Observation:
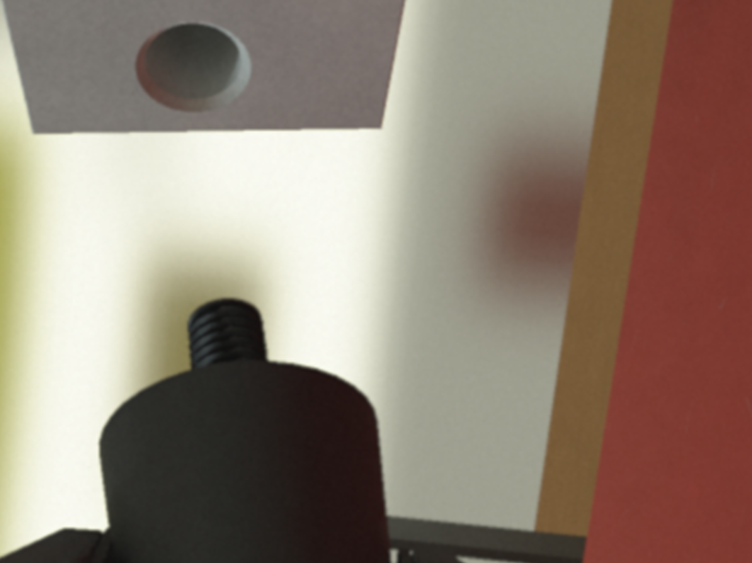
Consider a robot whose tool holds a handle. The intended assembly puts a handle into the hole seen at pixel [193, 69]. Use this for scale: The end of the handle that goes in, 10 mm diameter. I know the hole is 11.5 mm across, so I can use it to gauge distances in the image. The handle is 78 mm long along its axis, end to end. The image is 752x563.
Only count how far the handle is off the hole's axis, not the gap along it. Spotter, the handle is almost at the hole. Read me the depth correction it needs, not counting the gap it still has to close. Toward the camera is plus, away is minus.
+23.2 mm

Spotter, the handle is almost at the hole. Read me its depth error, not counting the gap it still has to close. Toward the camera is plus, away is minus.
-23.2 mm

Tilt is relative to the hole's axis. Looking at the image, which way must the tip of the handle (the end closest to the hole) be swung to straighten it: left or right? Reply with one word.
right

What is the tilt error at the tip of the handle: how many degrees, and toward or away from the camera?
5° away from the camera

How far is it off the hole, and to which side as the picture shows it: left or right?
3.5 mm to the right
